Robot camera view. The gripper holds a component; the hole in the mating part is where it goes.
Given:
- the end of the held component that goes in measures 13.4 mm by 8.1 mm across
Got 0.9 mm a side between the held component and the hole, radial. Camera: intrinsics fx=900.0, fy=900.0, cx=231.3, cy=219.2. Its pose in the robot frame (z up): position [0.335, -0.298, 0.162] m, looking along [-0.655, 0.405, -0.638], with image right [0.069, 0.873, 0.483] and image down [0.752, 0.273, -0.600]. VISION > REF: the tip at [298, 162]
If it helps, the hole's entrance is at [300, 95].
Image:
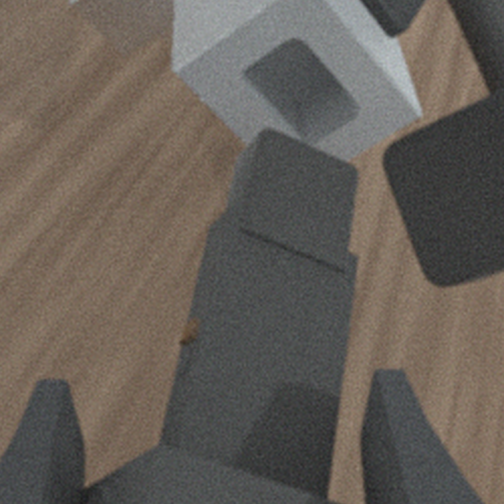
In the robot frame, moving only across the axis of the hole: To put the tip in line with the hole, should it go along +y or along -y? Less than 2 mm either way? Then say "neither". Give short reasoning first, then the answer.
Move right ≈ 1.6 mm, along [0.01, 0.78, 0.62]
Move to the far side ≈ -1.8 mm, along [0.14, 0.61, -0.78]
y: 1.6 × 0.78 + -1.8 × 0.61 = 0.2 mm
Final answer: neither

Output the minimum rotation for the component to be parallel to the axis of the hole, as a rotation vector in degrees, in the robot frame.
[-2, -20, 3]

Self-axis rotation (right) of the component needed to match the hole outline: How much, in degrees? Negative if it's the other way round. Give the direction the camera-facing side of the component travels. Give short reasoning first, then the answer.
Across its tip, its midline runs from [251, 141] to [343, 182]
Matched to the hole, that would run from [266, 132] to [328, 190]
So it's rolled about 25° left
Final answer: 25

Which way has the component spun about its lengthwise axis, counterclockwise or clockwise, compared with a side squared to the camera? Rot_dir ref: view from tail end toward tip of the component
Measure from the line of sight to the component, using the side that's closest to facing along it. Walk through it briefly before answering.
Across its tip, its midline runs from [251, 141] to [343, 182]
Square to the camera, that would run from [246, 153] to [350, 171]
So it's rolled about 23° clockwise
Final answer: Clockwise

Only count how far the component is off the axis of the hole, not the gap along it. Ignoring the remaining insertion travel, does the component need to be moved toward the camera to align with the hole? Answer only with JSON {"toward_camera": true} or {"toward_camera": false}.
{"toward_camera": true}

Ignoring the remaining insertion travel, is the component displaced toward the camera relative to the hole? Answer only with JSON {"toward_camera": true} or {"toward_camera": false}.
{"toward_camera": false}

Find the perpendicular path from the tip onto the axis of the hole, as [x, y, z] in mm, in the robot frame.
[-0.2, 0.1, 2.4]

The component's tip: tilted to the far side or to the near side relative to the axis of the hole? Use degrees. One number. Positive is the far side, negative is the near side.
-14

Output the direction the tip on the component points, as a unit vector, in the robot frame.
[-0.96, 0.14, 0.25]

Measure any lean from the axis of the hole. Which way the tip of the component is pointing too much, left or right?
It points too much to the right.

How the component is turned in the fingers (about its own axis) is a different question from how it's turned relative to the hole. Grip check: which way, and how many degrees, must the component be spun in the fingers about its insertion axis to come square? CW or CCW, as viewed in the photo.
CCW 25°

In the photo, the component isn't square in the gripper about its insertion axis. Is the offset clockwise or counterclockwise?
Clockwise
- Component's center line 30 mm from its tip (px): [256, 394]
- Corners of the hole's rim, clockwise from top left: [233, 77], [297, 32], [365, 112], [303, 151]
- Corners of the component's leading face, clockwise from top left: [266, 125], [360, 167], [327, 196], [237, 156]
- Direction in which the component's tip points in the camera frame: [0.18, -0.83, 0.52]

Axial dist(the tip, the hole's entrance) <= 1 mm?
No
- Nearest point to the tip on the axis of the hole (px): [309, 148]
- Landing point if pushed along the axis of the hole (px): [290, 108]
